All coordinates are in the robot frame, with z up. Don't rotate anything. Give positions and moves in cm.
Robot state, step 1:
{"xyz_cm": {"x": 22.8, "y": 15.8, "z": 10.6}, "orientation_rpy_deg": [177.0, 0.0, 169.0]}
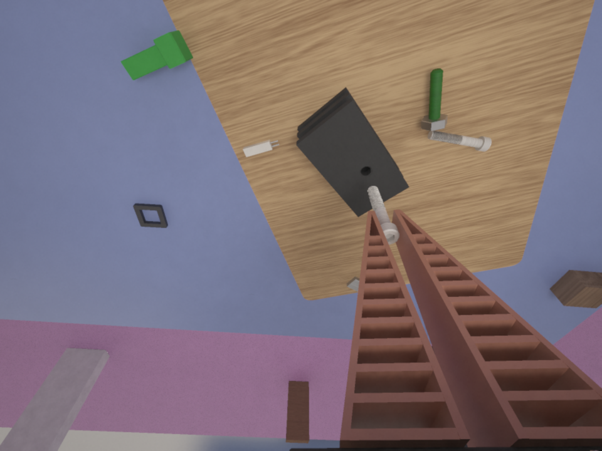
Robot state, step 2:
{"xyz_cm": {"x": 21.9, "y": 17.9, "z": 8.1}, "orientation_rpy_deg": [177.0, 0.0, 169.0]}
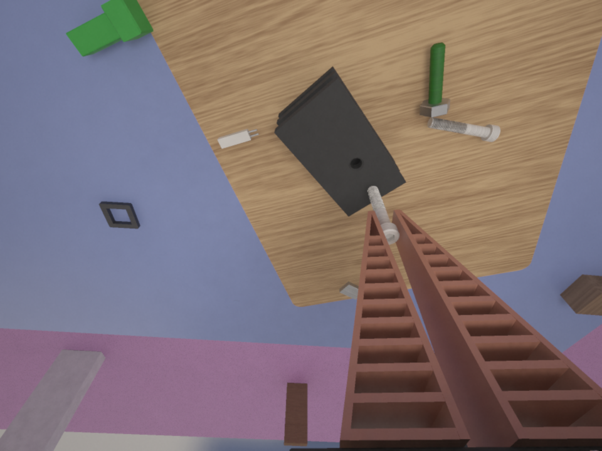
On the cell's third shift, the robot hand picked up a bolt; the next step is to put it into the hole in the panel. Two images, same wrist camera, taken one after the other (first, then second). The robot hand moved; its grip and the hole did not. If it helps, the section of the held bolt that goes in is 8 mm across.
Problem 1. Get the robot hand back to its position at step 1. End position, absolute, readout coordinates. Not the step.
{"x": 22.8, "y": 15.8, "z": 10.6}

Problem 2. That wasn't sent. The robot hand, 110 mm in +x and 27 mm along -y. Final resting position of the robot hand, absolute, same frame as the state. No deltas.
{"x": 32.9, "y": 15.2, "z": 8.1}

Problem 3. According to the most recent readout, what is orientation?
[177.0, 0.0, 169.0]
